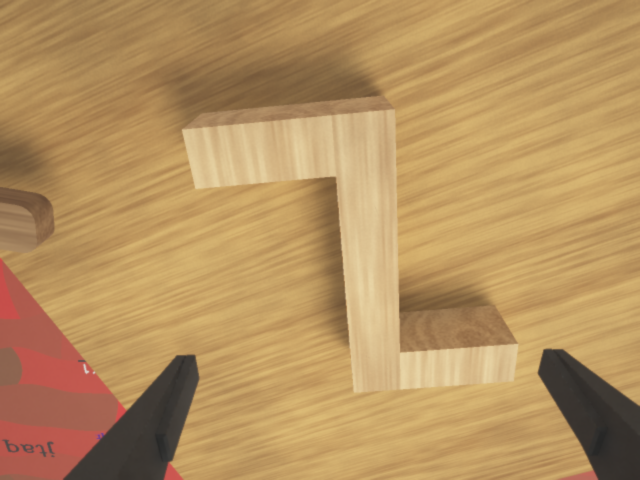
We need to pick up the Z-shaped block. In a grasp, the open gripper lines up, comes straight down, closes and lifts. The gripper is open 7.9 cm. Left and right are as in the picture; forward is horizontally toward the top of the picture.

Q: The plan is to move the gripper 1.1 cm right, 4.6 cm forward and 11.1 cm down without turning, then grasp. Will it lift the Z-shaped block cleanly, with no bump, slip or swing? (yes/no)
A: no

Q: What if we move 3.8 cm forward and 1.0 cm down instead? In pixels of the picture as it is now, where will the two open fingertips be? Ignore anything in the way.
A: (188, 197) and (556, 190)
